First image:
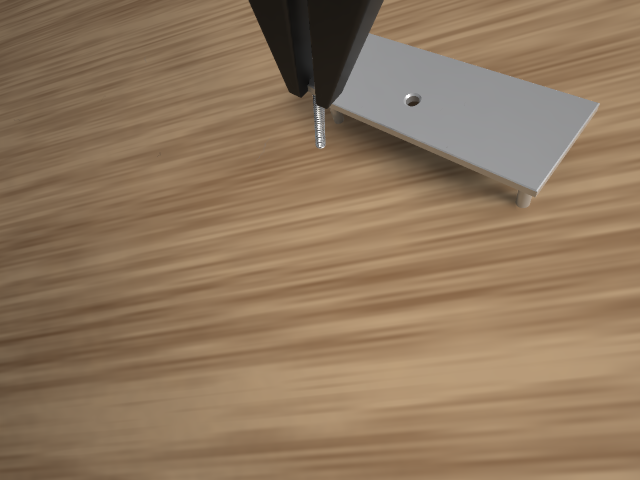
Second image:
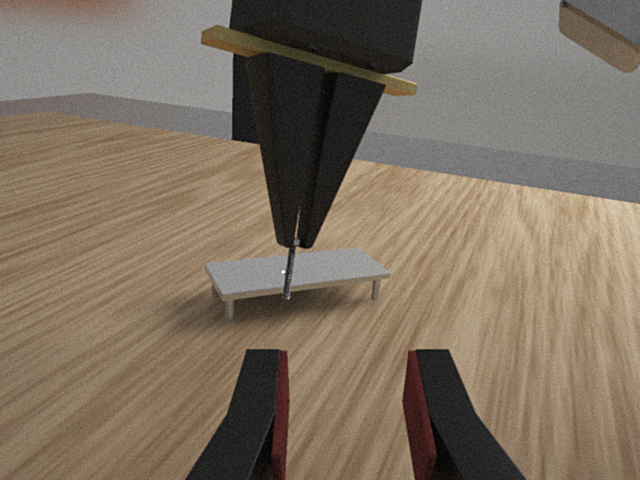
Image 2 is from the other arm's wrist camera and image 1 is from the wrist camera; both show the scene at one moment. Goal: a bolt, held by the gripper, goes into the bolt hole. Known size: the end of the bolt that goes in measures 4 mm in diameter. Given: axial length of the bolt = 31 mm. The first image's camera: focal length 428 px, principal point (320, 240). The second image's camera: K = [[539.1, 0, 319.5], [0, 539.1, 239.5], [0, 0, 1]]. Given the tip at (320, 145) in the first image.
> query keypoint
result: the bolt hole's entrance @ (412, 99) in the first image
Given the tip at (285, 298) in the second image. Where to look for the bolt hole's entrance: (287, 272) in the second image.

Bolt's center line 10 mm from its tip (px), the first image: (319, 126)
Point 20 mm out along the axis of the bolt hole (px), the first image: (406, 60)
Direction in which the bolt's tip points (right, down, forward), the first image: [0.03, 0.50, 0.87]
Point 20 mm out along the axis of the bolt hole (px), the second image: (289, 240)
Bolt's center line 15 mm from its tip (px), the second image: (289, 269)
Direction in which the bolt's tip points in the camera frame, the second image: [-0.14, 0.98, 0.12]
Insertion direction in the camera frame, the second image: [-0.07, 0.93, 0.36]
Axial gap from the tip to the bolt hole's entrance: 5 mm
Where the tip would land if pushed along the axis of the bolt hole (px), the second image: (285, 307)
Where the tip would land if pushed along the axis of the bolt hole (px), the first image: (324, 153)
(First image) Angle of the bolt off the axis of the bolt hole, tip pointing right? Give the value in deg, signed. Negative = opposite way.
-15
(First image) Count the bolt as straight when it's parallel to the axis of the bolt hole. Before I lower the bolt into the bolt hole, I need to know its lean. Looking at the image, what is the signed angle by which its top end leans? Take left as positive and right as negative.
-15°
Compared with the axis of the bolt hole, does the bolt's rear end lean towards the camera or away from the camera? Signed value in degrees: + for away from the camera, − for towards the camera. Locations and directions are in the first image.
0
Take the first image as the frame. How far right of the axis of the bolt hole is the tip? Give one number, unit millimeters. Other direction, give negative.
-40
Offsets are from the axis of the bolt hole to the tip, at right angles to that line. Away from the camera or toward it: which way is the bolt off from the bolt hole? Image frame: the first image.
toward
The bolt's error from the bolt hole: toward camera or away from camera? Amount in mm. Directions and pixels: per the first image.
Toward camera, 13 mm.
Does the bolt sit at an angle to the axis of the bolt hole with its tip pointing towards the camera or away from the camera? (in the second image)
Towards
